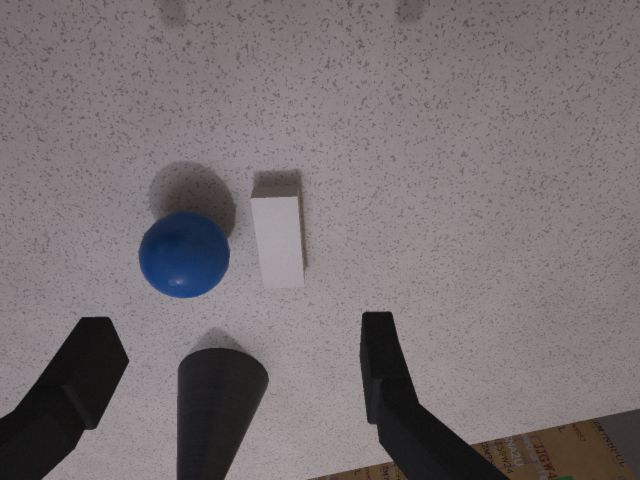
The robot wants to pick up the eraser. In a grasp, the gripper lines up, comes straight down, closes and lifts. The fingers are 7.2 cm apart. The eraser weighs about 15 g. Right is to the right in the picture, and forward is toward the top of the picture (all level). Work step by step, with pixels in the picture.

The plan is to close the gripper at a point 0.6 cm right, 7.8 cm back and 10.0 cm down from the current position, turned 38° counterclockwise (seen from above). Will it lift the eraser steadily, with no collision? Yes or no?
Open fingertips: (249, 325) and (335, 272)
Their height above the table: 0.5 cm
Way in: clear.
The fingers overlap it by 0.8 cm from their tips.
They only catch its edge, so the first finger pushes it aside.
Answer: No
